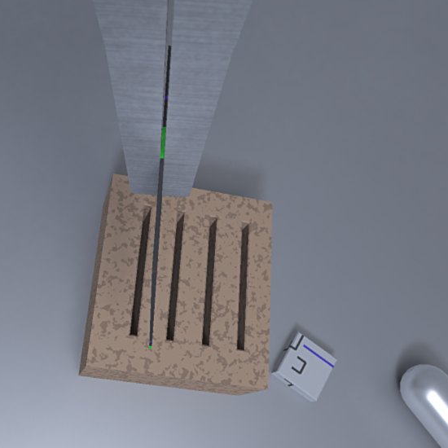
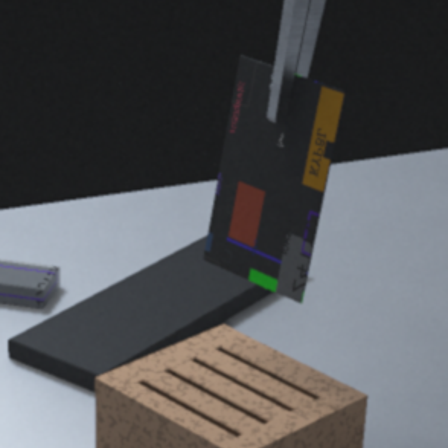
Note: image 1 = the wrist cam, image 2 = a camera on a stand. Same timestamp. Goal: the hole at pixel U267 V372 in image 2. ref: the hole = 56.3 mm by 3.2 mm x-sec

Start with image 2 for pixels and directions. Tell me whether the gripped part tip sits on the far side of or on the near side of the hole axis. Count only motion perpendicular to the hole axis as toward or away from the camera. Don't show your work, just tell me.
far side

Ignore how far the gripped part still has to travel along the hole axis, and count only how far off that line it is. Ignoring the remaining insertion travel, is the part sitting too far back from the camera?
Yes.

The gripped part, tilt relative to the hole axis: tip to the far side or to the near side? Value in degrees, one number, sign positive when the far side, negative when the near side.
-8

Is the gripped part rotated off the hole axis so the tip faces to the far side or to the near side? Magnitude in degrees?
8 degrees to the near side

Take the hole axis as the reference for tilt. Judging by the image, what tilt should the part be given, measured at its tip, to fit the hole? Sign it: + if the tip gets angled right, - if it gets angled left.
7°

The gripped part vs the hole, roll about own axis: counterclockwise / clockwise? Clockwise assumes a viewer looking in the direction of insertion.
counterclockwise
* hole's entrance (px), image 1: [141, 267]
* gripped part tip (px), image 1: [155, 270]
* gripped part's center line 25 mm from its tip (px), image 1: [157, 246]
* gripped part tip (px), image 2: [251, 281]
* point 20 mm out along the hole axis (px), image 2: [269, 328]
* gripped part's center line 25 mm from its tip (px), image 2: [262, 222]
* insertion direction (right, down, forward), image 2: [-0.04, 0.88, 0.47]
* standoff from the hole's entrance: 36.7 mm
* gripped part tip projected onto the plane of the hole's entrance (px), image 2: [247, 361]
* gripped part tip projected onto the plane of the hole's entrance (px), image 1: [137, 295]
